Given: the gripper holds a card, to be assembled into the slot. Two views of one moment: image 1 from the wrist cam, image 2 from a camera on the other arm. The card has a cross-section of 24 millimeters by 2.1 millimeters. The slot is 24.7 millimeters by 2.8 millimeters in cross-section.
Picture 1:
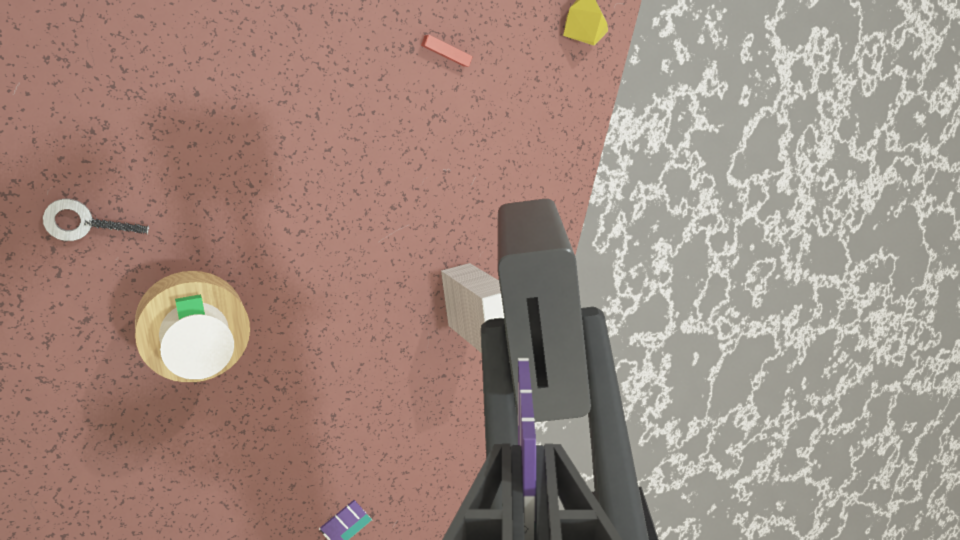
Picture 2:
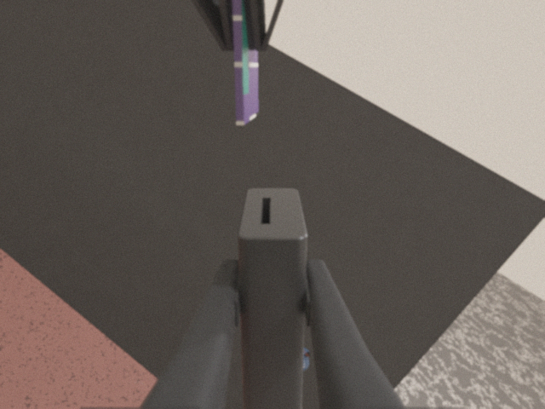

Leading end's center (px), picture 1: (523, 410)
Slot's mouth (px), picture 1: (537, 343)
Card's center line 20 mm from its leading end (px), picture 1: (526, 462)
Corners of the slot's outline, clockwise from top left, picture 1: (526, 298), (537, 296), (548, 387), (537, 388)
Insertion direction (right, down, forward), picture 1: [0.03, -0.29, 0.96]
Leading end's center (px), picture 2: (248, 119)
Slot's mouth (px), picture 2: (266, 209)
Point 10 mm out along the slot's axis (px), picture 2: (265, 179)
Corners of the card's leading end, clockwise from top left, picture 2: (236, 125), (251, 114), (258, 114), (244, 125)
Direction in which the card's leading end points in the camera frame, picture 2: [0.00, 0.94, 0.33]
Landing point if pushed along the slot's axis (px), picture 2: (250, 212)
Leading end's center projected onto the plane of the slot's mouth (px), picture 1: (519, 354)
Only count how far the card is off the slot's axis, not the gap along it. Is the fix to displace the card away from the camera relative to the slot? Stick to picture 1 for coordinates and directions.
No
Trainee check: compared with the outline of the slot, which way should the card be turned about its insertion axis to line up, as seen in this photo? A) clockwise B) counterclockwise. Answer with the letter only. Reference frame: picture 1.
B
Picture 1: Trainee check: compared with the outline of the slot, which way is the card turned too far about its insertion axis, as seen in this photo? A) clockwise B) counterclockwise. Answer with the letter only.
A
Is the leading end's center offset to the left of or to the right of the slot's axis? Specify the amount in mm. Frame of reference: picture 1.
Left, 5 mm
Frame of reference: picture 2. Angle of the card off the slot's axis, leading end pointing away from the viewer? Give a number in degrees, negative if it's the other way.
0
